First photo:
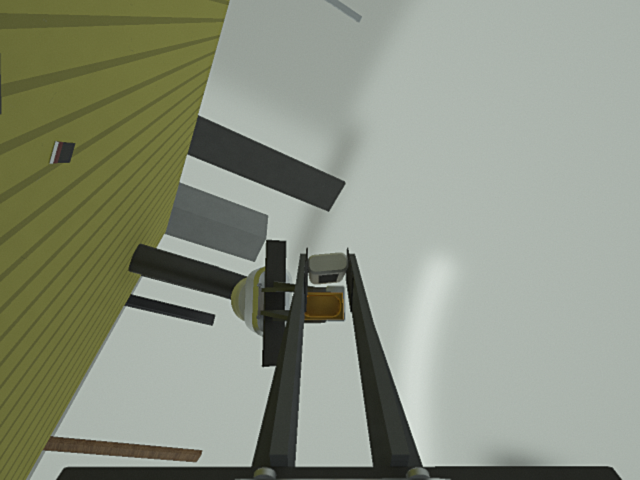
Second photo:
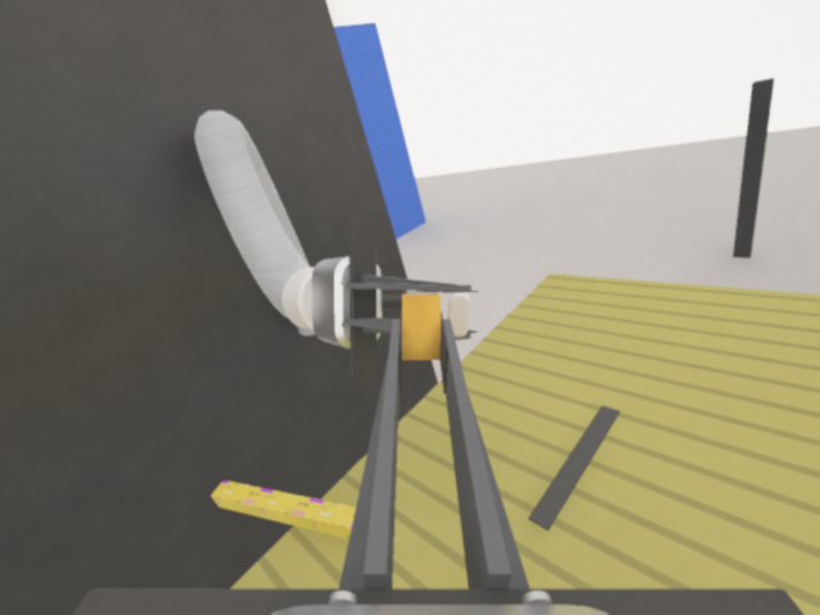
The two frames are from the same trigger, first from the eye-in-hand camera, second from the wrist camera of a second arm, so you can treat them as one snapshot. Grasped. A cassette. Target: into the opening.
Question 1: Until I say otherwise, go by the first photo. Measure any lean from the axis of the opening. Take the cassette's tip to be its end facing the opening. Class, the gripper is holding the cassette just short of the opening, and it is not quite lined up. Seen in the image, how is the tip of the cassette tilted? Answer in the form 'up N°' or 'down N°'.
down 7°

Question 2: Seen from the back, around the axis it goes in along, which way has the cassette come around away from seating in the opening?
Counterclockwise

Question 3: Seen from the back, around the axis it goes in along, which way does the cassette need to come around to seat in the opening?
Clockwise

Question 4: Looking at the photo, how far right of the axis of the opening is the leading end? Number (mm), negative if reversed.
3.2

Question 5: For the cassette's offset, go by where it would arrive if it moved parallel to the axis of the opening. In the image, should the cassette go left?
Yes

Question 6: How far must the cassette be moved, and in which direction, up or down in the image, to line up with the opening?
20.2 mm down

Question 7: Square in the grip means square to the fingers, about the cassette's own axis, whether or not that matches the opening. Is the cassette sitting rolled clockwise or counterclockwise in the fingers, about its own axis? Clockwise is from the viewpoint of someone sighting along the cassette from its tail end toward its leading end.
Counterclockwise

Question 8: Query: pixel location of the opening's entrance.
(321, 306)

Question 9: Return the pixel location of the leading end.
(326, 275)

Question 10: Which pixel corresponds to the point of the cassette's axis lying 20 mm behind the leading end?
(326, 269)

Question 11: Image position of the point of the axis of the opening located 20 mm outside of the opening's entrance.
(321, 307)

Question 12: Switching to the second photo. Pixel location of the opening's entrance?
(419, 321)

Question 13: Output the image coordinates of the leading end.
(458, 315)

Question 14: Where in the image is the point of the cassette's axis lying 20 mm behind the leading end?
(458, 312)

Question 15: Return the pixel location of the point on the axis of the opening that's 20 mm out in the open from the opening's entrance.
(419, 318)

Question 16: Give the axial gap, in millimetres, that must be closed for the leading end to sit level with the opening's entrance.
Hard to tell at this size: roughly 0 to 14 mm. A closer look would help.

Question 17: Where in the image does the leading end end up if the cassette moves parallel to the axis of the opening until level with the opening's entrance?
(458, 315)

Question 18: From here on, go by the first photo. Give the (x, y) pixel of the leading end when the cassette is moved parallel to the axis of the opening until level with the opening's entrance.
(326, 275)

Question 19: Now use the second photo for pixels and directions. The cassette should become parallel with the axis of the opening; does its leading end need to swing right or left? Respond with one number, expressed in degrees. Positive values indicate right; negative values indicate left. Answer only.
7

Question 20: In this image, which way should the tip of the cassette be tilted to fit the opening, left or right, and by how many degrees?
Right, 7 degrees
